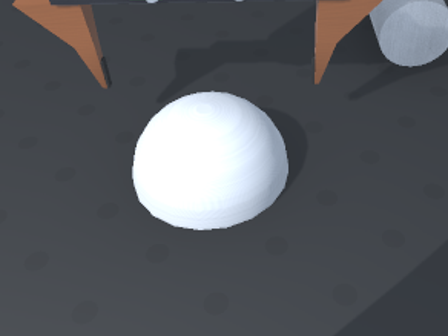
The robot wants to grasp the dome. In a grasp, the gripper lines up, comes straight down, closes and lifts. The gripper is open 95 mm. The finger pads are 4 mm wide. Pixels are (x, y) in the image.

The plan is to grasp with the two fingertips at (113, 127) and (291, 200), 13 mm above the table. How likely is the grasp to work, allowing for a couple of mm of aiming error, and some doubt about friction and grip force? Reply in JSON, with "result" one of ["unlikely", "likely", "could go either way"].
{"result": "could go either way"}
